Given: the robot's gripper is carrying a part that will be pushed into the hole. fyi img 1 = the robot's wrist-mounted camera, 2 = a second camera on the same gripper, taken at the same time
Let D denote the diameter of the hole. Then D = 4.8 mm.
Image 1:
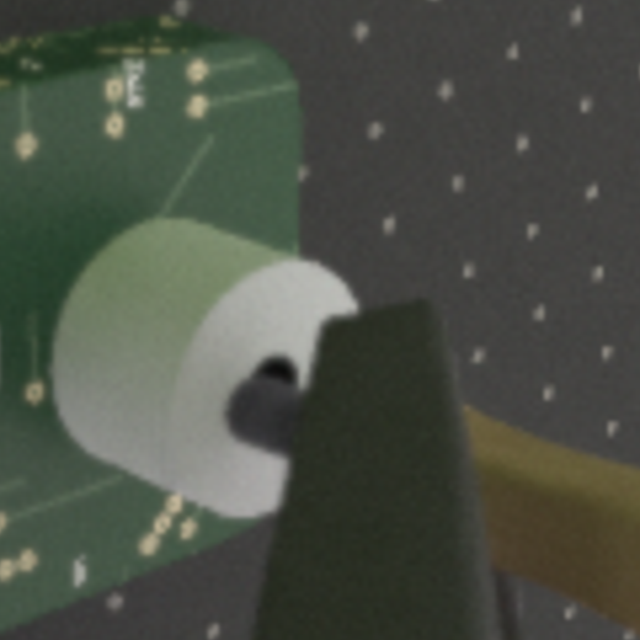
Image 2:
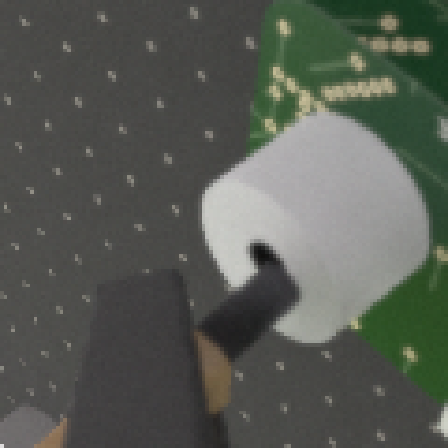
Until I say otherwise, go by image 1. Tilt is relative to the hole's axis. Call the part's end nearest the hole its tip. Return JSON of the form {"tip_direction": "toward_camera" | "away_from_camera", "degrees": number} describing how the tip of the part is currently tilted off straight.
{"tip_direction": "away_from_camera", "degrees": 4}

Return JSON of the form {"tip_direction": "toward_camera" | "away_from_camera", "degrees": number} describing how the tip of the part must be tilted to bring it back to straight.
{"tip_direction": "toward_camera", "degrees": 4}

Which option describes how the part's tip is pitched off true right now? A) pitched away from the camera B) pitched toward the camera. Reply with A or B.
A

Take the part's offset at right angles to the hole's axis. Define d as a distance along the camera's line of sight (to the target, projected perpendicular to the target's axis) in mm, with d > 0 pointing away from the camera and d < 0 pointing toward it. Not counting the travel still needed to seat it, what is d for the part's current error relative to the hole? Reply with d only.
-1.8

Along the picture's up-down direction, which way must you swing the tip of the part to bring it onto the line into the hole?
Upward

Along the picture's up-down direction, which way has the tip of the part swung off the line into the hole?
Downward

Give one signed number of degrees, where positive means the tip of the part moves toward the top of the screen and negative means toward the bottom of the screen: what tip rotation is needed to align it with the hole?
2

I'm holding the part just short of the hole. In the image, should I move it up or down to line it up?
up

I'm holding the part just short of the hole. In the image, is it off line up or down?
down

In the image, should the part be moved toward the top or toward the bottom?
Top
